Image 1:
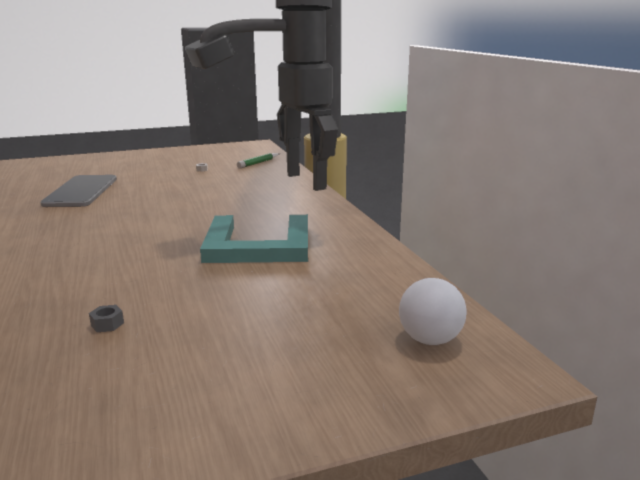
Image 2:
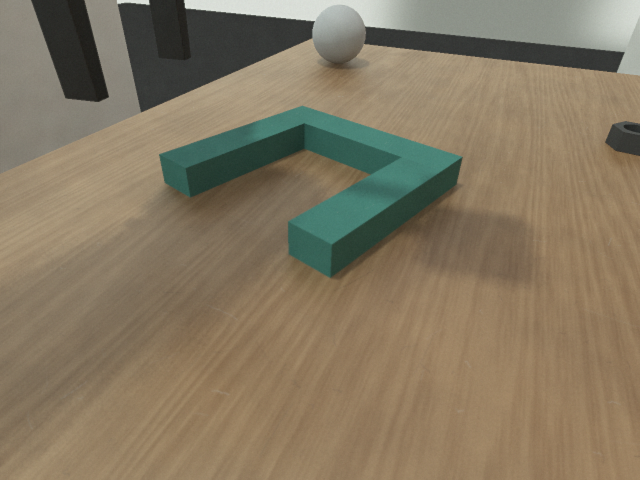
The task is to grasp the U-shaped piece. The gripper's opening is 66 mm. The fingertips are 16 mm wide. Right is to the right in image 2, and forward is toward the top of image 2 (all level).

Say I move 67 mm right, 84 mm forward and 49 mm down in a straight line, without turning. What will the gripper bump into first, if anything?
The U-shaped piece
